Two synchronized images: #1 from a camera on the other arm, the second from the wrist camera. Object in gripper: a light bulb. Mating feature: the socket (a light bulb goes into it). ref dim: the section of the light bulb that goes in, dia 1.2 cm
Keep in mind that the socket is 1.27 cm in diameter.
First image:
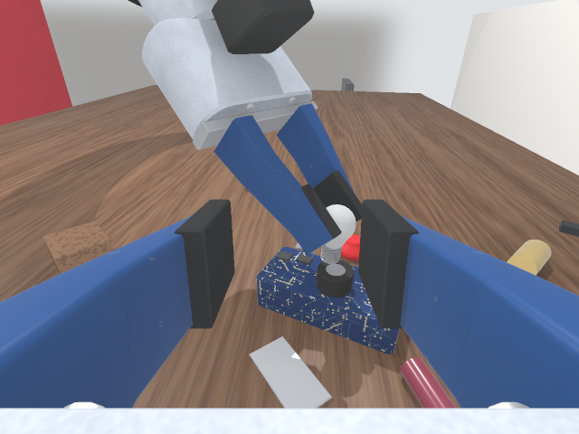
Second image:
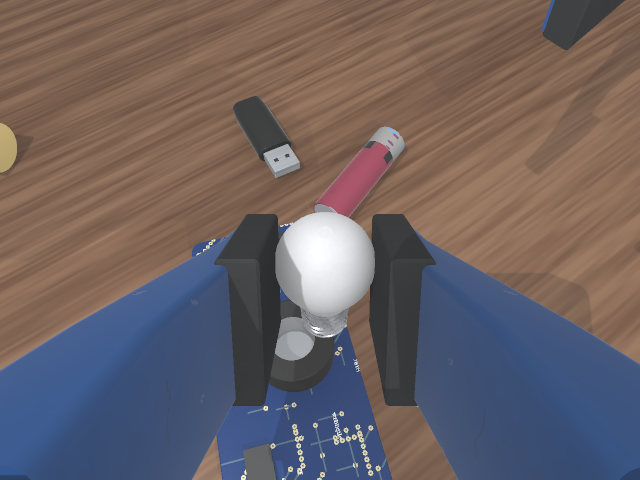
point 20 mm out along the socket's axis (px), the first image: [338, 244]
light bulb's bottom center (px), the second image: [324, 317]
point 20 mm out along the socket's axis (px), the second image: [287, 311]
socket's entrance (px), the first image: [335, 269]
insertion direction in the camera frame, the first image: [-0.02, 0.87, 0.49]
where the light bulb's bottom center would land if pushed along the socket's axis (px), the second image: [324, 336]
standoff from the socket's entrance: 14.6 mm
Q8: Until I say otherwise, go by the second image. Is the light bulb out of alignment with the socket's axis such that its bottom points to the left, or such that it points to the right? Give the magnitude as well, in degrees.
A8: left, 0.8 degrees
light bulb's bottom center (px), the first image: [329, 258]
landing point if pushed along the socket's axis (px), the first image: [328, 276]
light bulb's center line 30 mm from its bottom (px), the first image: [338, 216]
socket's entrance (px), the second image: [292, 338]
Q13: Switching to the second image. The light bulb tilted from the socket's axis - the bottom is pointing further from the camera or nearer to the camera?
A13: nearer
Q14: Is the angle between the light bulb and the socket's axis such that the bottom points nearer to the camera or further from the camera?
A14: nearer
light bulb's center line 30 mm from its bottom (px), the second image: [325, 250]
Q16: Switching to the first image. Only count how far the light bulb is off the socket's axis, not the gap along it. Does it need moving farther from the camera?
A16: Yes.
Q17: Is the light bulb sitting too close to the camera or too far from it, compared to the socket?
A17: Too close
